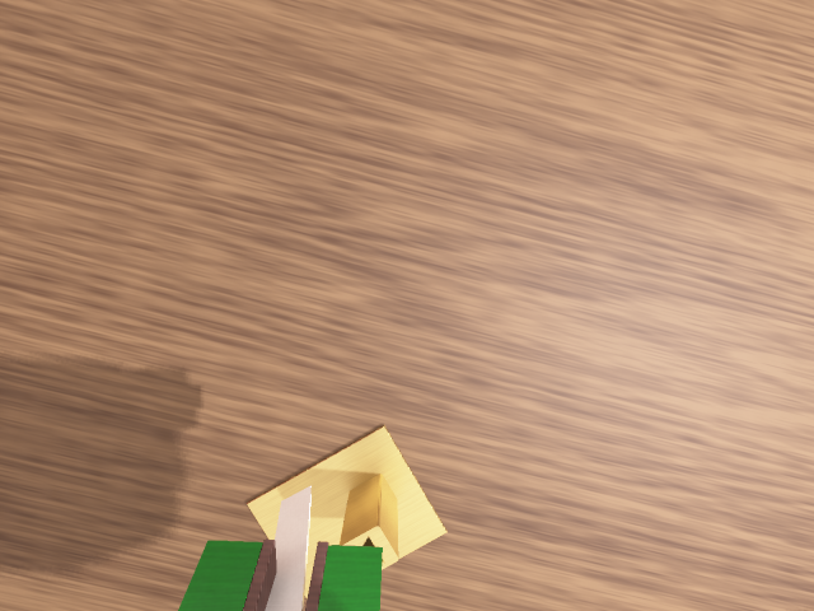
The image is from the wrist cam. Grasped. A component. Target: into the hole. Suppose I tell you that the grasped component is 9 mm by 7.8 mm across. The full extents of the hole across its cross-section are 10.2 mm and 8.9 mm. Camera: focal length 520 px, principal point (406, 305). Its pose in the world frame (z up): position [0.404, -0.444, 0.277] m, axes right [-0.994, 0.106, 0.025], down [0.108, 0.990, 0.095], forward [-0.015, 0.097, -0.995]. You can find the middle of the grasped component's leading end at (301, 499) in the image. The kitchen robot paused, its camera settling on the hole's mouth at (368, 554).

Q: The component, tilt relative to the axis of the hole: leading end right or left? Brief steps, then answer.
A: Leading end at (301, 499)
30 mm back along its center line: (292, 576)
If it were straight, that would be at (276, 565)
The difference has a component of 18.3 px right
At about 4.67 px/mm, that's 18.3 / 4.67 = 3.9 mm
Its rear end leans asin(3.9 / 30) = 7° that way, so its leading end points left
=> Left

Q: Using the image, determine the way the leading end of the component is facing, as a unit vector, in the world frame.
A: [0.10, -0.11, -0.99]

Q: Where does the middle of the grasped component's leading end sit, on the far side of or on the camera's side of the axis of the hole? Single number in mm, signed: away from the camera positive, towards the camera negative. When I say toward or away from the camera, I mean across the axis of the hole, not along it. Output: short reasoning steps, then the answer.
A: Leading end at (301, 499), hole at (368, 554)
Gap along the axis ≈ 29.3 mm
Pushed straight in, it lands at (317, 458)
Its miss has a component of 84.9 px towards the camera
Scale that way ≈ 2.9 px/mm
Offset = 84.9 / 2.9 = 29.3 mm
=> -29.3

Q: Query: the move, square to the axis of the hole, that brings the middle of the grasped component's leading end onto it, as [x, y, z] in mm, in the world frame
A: [-13.0, 34.9, 0.0]

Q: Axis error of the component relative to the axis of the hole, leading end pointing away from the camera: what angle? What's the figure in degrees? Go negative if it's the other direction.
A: -4

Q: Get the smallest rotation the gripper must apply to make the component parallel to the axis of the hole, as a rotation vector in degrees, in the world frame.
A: [6, 6, 0]

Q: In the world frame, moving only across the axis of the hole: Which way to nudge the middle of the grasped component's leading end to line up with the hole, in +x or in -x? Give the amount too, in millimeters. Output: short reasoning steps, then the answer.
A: Move right ≈ 23.0 mm, along [-0.95, 0.31, 0.00]
Move away from the camera ≈ 29.3 mm, along [0.31, 0.95, 0.00]
x: 23.0 × -0.95 + 29.3 × 0.31 = -12.8 mm
=> 12.8 mm -x

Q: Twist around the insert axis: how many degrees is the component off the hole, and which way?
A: 33°, clockwise
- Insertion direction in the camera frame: [-0.02, -0.09, 1.00]
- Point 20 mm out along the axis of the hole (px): (365, 592)
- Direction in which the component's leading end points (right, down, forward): [-0.14, -0.19, 0.97]
